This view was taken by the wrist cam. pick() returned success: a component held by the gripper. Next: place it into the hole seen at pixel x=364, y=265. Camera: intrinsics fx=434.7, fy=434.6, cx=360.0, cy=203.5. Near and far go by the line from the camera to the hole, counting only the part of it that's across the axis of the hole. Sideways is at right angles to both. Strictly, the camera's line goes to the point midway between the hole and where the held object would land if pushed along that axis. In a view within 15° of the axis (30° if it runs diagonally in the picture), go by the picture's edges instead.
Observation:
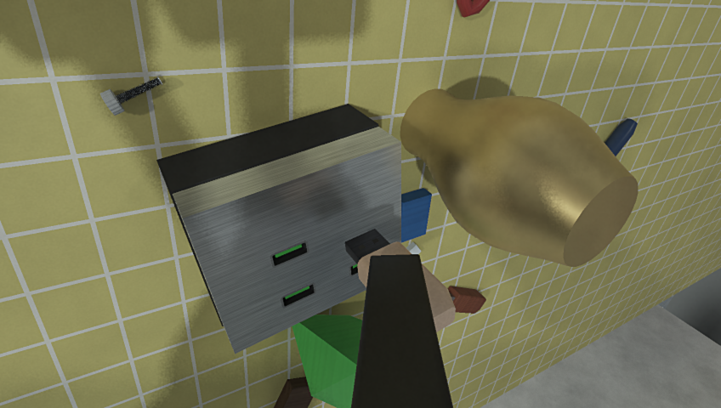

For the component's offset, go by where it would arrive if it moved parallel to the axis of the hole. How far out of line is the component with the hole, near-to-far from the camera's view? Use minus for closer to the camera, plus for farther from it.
-23.9 mm
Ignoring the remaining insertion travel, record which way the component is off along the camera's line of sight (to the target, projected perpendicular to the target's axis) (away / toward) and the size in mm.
Toward, 23.9 mm
